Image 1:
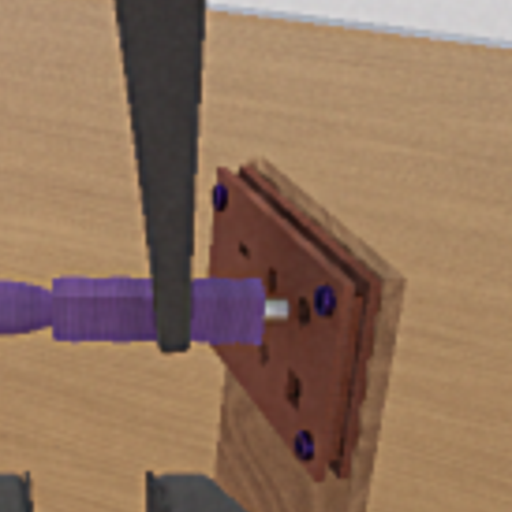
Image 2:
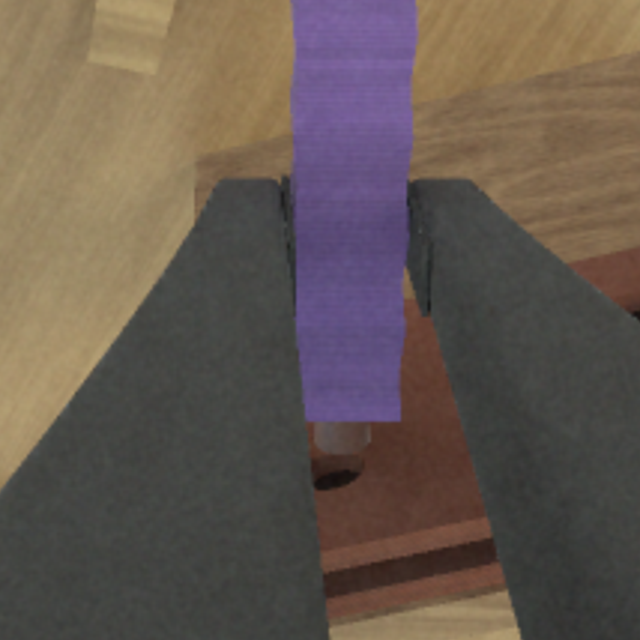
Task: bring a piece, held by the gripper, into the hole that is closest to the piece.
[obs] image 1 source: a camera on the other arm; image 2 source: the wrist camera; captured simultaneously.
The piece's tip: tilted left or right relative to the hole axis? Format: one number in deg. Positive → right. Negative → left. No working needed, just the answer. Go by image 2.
-14

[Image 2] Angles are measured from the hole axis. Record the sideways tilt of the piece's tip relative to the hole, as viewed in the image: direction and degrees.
Left, 14°

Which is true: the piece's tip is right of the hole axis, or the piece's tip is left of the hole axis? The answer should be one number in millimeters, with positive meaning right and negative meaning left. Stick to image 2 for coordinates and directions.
1.5

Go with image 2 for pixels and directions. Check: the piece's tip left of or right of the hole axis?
Right
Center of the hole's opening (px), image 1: (303, 313)
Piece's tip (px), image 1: (286, 311)
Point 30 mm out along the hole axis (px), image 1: (161, 323)
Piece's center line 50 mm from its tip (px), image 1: (40, 308)
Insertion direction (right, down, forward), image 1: [0.98, -0.09, 0.17]
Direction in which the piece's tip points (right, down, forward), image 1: [1.00, 0.02, -0.05]
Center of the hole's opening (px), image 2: (332, 469)
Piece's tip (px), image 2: (341, 440)
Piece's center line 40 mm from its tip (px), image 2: (351, 48)
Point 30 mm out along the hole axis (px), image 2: (260, 199)
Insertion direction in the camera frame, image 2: [0.24, 0.89, 0.39]
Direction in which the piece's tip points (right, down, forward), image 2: [0.00, 0.93, 0.38]
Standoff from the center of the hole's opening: 3.0 mm
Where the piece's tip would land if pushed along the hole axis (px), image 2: (347, 466)
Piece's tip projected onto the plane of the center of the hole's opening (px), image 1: (300, 310)

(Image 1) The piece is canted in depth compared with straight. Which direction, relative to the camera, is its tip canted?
Toward the camera

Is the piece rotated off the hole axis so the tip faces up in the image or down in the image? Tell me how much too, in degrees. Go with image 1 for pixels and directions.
Down, 5°
